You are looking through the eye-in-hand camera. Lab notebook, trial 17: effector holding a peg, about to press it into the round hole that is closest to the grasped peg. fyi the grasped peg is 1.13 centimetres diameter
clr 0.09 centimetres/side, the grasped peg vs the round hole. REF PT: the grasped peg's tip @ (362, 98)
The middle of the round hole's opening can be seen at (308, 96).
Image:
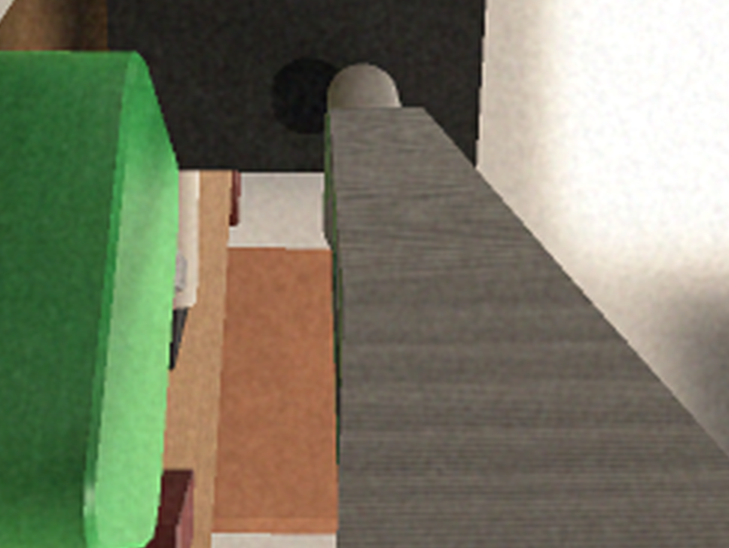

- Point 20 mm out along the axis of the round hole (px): (310, 141)
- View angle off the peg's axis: 15 deg
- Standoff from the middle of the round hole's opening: 3.1 mm
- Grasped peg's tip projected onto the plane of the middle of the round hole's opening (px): (361, 92)

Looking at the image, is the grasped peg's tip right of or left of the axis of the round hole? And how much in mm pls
Right, 8.5 mm

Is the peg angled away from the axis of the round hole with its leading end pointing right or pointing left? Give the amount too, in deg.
Right, 2 deg

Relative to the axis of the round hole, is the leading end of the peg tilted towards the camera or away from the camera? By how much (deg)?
Unclear from this view: somewhere between 10 deg towards and 18 deg away. I'd look again from closer, or from another side.
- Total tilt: 4 deg
